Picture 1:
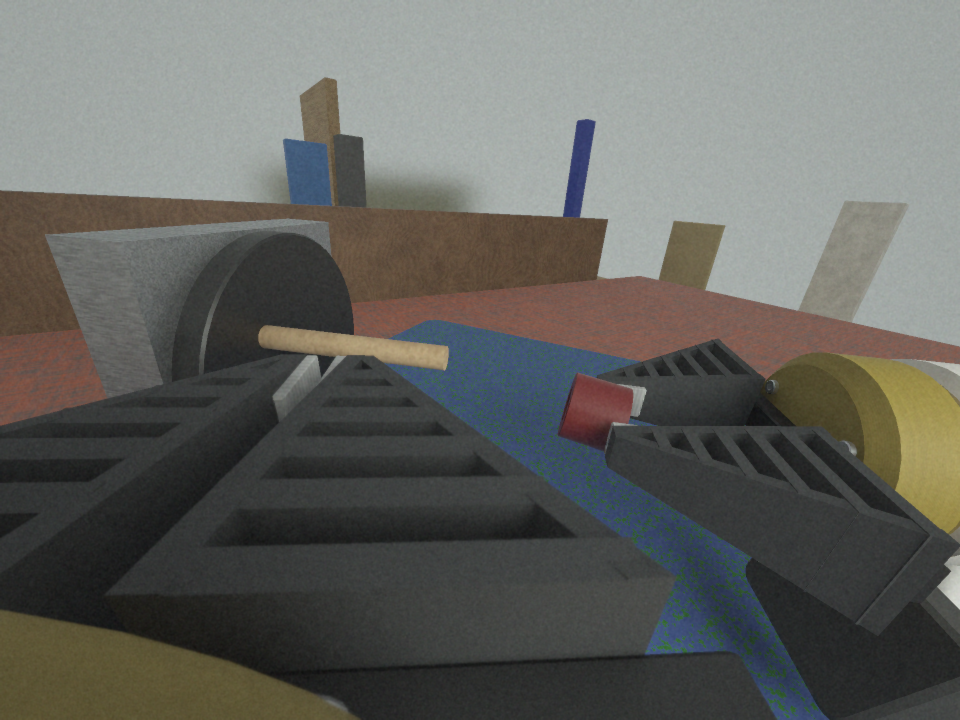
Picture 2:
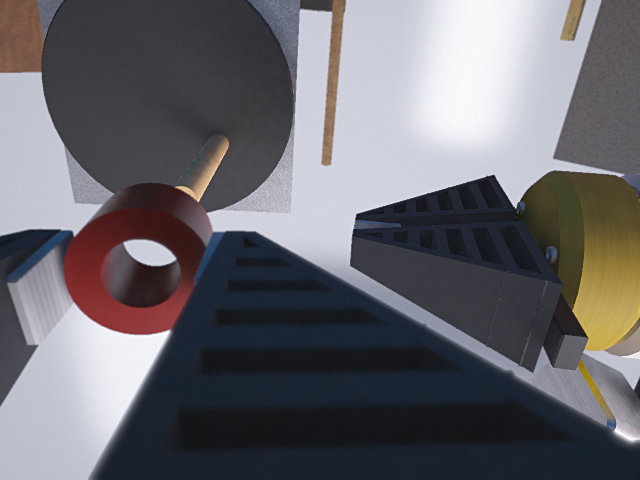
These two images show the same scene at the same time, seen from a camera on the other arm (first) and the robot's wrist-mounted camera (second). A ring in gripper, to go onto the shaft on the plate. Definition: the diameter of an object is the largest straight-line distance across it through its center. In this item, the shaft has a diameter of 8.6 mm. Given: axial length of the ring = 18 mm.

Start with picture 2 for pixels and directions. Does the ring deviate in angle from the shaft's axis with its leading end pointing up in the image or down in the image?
down

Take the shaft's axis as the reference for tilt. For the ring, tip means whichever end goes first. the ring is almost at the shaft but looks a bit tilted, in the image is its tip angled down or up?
its tip is angled down.

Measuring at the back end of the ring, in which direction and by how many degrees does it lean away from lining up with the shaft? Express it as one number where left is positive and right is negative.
-10°

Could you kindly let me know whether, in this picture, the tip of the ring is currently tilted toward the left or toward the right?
The tip is tilted toward the left.

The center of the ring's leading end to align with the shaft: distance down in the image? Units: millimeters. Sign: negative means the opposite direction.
8.6
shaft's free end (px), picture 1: (445, 358)
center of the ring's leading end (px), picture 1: (567, 404)
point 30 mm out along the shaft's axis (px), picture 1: (531, 368)
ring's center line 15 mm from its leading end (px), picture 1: (611, 418)
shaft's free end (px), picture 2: (182, 200)
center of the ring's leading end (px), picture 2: (155, 237)
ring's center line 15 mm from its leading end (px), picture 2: (144, 267)
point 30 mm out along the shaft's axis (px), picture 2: (152, 246)
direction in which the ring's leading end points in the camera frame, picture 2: [-0.23, -0.33, 0.92]
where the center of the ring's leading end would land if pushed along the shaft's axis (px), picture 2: (199, 171)
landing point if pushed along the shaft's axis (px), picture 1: (441, 387)
